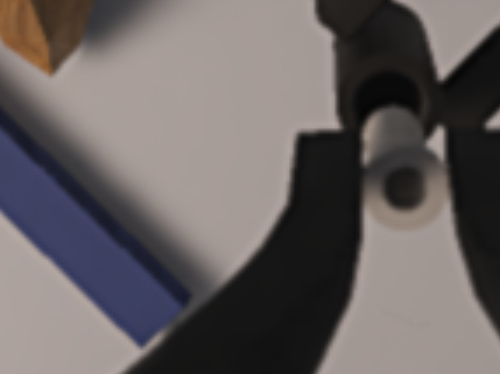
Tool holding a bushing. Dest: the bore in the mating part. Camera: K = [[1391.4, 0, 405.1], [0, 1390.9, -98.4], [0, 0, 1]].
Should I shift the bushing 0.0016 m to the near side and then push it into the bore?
Not yet. Swing the bushing's back end 3° to the far side, pivoting on its tip. Then make that move, and push it straight in.
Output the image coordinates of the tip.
(393, 135)
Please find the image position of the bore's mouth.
(389, 104)
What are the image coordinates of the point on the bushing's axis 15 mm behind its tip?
(403, 181)
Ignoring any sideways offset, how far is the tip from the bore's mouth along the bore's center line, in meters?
0.0053 m
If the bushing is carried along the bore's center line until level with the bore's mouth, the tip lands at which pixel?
(390, 118)
